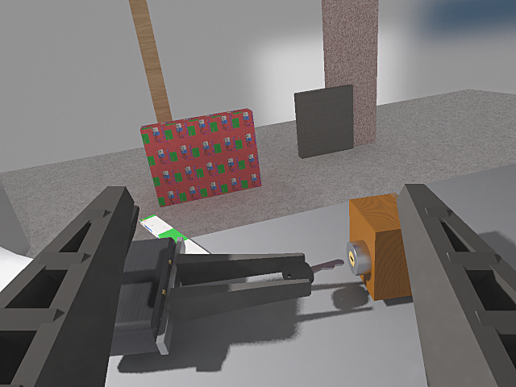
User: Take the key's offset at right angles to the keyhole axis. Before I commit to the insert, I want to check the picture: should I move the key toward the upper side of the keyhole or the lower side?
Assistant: Move it toward the upper side in the picture.
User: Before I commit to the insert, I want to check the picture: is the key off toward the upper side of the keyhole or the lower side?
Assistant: It's off toward the lower side in the picture.
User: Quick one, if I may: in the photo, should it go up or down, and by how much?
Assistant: Up, 2 mm
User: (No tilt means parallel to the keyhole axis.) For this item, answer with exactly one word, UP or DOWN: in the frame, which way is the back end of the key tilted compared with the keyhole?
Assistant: DOWN
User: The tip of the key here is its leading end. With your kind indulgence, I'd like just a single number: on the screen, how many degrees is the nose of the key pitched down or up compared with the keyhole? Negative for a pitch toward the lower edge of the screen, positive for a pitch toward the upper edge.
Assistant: +7°
